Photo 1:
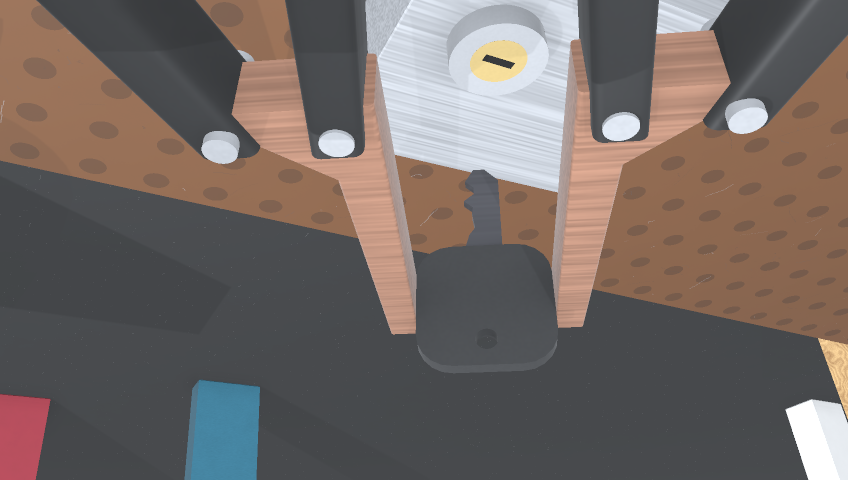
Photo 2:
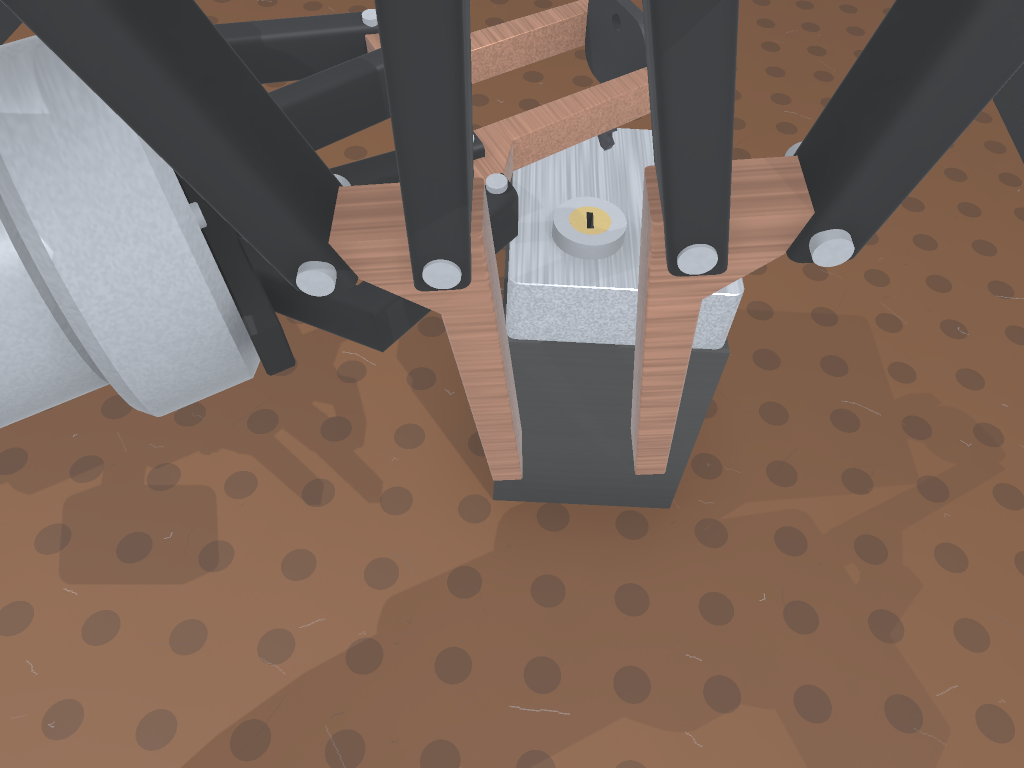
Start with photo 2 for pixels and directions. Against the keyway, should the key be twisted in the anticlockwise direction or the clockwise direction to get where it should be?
clockwise

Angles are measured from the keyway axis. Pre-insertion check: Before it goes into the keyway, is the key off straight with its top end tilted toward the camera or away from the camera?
Its top end is tilted 6.2° toward the camera.

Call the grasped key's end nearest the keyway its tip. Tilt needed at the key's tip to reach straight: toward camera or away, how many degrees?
Toward, 6.2°

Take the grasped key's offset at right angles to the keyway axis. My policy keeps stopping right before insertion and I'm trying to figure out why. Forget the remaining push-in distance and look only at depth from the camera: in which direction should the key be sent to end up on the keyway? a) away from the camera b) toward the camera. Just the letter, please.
a

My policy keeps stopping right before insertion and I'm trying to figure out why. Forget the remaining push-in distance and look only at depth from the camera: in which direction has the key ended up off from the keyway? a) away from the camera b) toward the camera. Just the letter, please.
b

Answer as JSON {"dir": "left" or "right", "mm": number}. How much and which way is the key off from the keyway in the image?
{"dir": "right", "mm": 1.2}

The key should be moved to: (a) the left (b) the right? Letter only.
a
